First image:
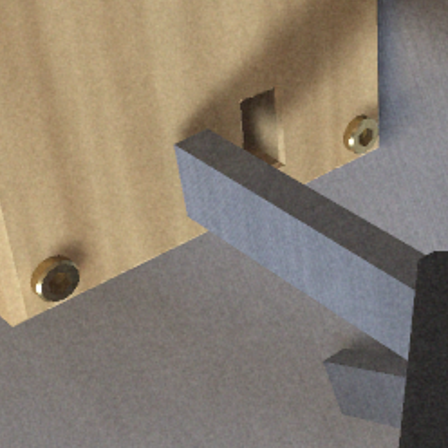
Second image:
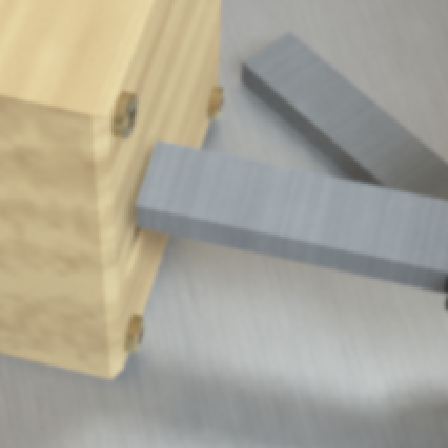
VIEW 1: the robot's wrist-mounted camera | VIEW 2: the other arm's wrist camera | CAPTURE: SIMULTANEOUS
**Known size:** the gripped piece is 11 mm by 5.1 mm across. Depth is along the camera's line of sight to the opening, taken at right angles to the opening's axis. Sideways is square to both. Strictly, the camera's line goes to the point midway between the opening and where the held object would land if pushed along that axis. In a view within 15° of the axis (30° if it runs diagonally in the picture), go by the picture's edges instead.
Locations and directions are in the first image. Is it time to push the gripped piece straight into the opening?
Not yet. Roll the gripped piece 3° clockwise, as seen from its rear end. Shift the gripped piece 8.8 mm toward the top of the picture and 7.6 mm to the far side. Then slide it straight in.
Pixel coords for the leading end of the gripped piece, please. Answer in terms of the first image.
x=197, y=172
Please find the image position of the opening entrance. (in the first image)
x=263, y=134
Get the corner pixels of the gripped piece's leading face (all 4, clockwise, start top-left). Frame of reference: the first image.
x=173, y=144, x=207, y=128, x=219, y=199, x=187, y=216
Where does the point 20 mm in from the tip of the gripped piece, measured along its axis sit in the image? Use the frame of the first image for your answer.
x=300, y=236
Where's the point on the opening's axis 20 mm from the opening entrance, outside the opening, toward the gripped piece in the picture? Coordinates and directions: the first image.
x=364, y=194
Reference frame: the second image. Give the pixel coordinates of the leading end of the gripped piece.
x=146, y=183
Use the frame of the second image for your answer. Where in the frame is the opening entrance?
x=139, y=230
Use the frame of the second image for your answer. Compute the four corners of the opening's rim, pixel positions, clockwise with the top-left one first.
x=151, y=186, x=151, y=211, x=128, y=274, x=127, y=250
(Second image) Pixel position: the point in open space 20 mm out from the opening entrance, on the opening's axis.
x=276, y=262
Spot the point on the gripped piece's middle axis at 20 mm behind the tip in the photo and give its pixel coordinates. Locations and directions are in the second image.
x=291, y=214
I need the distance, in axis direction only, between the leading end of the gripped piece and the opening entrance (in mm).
1.3
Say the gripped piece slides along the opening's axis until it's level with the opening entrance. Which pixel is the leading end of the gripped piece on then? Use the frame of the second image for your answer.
x=137, y=181
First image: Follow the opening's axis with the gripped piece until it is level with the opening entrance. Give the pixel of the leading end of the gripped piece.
x=191, y=168
